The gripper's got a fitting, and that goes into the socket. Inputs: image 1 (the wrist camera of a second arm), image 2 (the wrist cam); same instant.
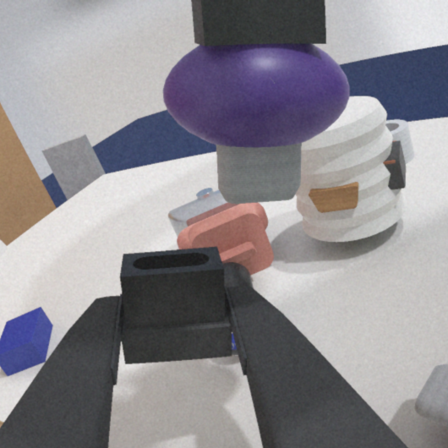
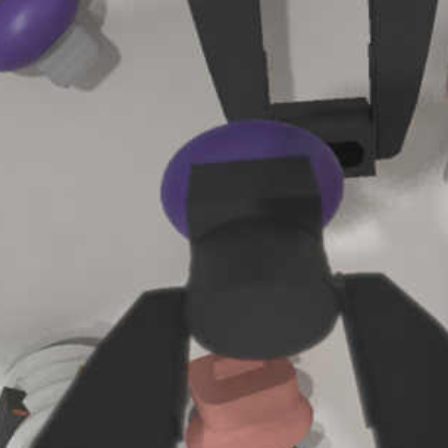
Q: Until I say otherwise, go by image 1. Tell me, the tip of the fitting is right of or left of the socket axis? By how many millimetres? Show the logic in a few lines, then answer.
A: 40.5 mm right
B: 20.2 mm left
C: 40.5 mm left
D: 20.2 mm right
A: Tip at (259, 197), socket at (170, 260)
Gap along the axis ≈ 16.5 mm
Pushed straight in, it lands at (259, 268)
Its miss has a component of 88.3 px right
Scale that way ≈ 4.38 px/mm
Offset = 88.3 / 4.38 = 20.2 mm
So: D

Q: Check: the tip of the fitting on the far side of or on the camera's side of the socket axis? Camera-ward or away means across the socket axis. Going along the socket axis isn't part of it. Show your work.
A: Image 1: tip at (259, 197), socket at (170, 260)
Image 2: tip at (249, 156), socket at (328, 156)
Let g be the gap along the axis, d the offset away from image 1's camera, and s the offset to the right in image 1
s ≈ 20.2 mm
In image 1 it looks 11.7 mm out along the axis: 0.9 g + 0.43 d - 0.04 s = 11.7
In image 2 it looks -5.5 mm out along the axis: 0.36 g + 0.87 d - 0.34 s = -5.5
Solving: g = 16.4 mm, d = -5.2 mm
So: Camera's side

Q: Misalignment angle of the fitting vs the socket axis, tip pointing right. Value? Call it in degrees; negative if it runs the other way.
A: 0

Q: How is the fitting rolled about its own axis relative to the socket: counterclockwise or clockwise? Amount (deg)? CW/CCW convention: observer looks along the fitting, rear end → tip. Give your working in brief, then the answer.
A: Across its tip, its midline runs from (225, 199) to (293, 195)
Matched to the socket, that would run from (225, 199) to (293, 195)
So it's rolled about 0°
So: 0°

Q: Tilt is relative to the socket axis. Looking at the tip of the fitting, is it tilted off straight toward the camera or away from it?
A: Away

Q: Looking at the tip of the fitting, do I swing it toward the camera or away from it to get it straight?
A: Toward

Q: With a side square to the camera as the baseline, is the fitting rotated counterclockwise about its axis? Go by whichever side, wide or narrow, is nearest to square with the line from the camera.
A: Yes

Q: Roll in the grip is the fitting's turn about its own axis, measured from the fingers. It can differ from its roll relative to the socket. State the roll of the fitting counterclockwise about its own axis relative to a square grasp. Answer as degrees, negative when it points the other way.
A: 0
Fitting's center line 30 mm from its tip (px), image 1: (256, 51)
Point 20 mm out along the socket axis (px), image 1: (164, 178)
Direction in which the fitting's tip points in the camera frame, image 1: [0.09, 0.88, 0.47]
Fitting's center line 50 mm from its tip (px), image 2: (256, 243)
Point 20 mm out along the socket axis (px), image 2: (339, 186)
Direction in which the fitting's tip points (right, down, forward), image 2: [0.00, -0.36, 0.93]
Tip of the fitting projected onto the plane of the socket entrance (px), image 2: (248, 133)
